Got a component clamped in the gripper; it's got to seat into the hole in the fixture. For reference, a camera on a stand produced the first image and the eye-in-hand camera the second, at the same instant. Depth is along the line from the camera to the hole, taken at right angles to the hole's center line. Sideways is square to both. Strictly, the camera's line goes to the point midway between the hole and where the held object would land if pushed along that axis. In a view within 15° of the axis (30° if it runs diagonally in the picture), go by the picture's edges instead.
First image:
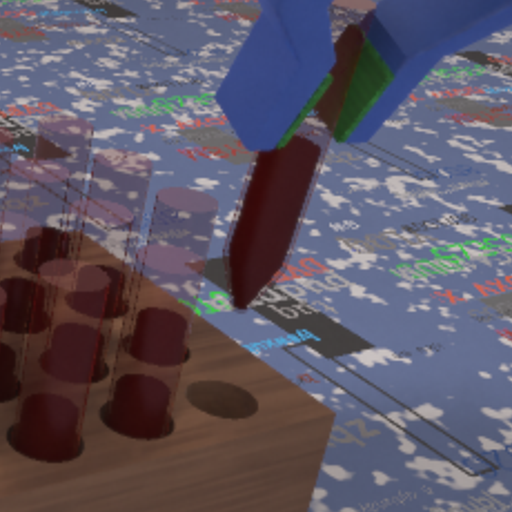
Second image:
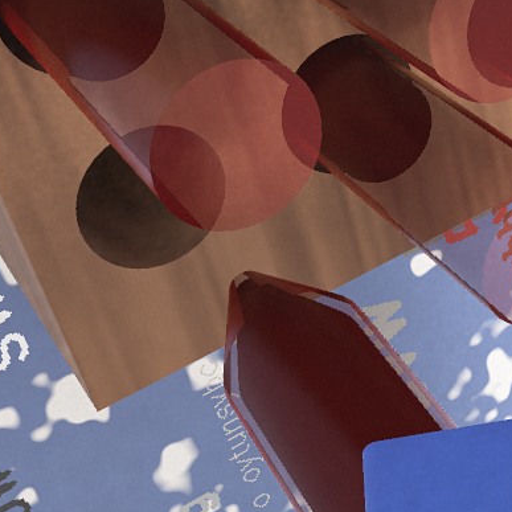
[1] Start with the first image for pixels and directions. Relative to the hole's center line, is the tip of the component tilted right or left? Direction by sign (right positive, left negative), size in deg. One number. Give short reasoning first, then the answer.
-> Tip at (238, 309)
50 mm back along its center line: (315, 75)
If it were straight, that would be at (295, 70)
The difference has a component of 19.8 px right
At about 5.61 px/mm, that's 19.8 / 5.61 = 3.5 mm
Its rear end leans asin(3.5 / 50) = 4° that way, so its tip points left
Answer: -4
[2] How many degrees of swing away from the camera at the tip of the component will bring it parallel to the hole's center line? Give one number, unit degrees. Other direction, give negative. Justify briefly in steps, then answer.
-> If it were straight, the component would be seen about 65° from end-on
It's seen about 64° from end-on
Its rear end leans 65 - 64 = 1° closer to the camera, so its tip points farther from the camera
Answer: -1
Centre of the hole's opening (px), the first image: (221, 399)
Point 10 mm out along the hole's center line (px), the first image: (231, 357)
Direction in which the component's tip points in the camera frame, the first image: [-0.16, 0.86, 0.49]
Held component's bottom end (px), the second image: (246, 286)
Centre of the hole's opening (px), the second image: (152, 198)
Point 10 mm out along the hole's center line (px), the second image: (191, 242)
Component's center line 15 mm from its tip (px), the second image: (316, 385)
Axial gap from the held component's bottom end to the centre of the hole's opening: 20.7 mm
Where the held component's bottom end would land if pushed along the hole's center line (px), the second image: (160, 190)
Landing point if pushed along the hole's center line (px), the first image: (217, 397)
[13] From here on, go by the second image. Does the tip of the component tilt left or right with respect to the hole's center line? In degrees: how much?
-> 4 deg right
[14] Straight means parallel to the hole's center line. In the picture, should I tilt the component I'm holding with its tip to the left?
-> Yes
